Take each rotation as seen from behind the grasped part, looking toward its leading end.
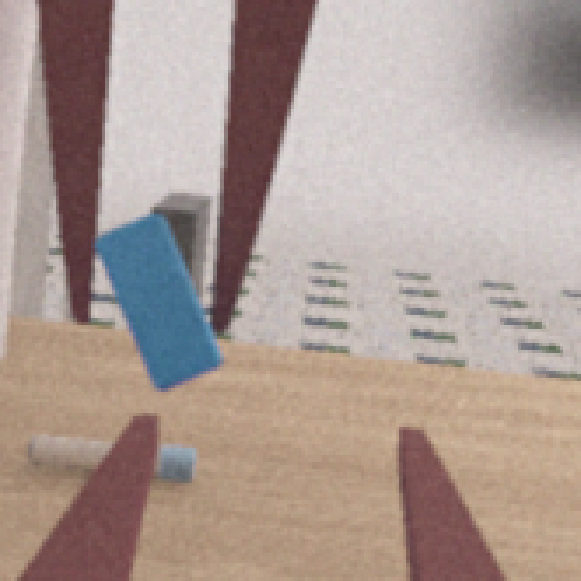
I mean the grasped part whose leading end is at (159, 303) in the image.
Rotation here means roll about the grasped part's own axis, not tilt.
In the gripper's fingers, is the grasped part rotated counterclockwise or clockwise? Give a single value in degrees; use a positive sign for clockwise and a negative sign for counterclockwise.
27
